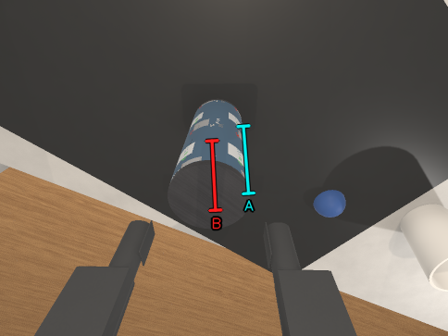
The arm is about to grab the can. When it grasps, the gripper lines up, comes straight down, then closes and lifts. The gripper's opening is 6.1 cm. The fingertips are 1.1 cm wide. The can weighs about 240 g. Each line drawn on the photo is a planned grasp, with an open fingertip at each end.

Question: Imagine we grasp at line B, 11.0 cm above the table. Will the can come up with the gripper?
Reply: Yes
